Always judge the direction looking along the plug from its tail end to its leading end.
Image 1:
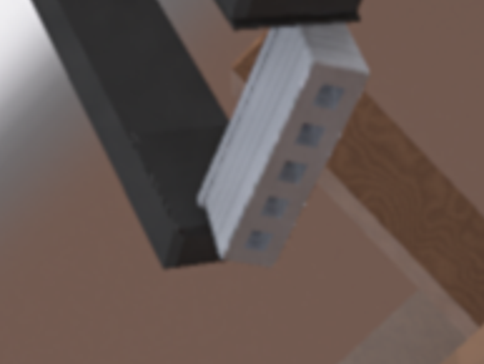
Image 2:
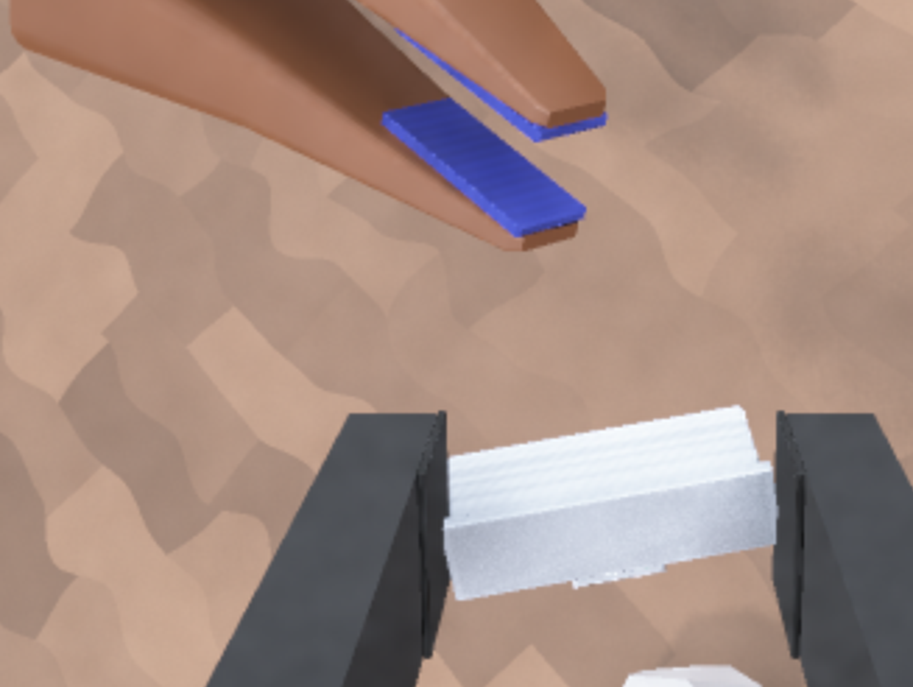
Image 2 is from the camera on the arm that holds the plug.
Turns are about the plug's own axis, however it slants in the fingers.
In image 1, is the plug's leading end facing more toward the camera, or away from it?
Toward

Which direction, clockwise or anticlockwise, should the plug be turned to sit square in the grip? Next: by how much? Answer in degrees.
9° clockwise

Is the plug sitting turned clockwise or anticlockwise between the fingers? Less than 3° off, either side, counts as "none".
Anticlockwise
